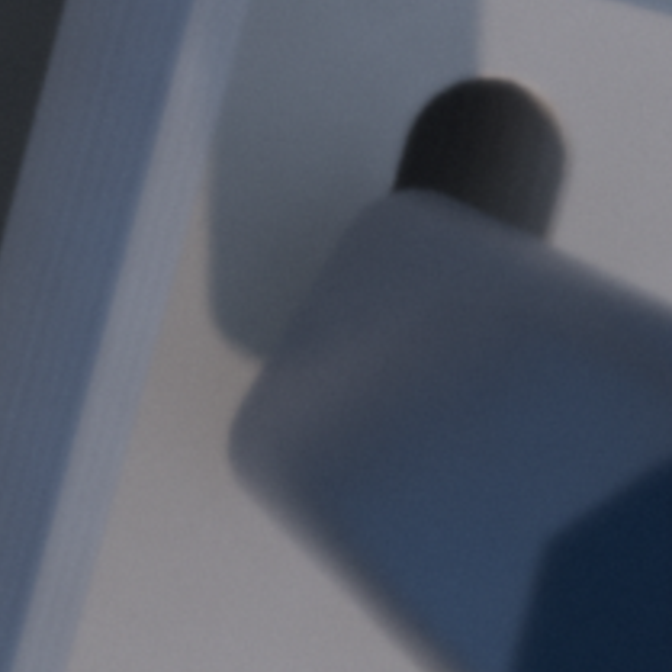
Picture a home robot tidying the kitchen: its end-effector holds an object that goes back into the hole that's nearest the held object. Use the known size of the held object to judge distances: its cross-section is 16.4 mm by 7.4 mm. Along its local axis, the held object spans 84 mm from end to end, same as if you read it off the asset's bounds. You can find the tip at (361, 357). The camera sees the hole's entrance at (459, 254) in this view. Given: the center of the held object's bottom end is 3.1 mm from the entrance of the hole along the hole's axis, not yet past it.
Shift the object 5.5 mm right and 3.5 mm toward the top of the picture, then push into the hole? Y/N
No. Swing the object's tail end 5° toward the bottom of the picture, pivoting on its tip. Roll it 17° counterclockwise, as seen from its tail end. Then make that move, and push it straight in.
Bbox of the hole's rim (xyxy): [351, 77, 566, 426]
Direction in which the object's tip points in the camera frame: [-0.39, -0.18, 0.90]
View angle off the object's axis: 18°
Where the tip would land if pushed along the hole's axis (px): (345, 339)
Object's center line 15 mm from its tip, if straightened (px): (451, 456)
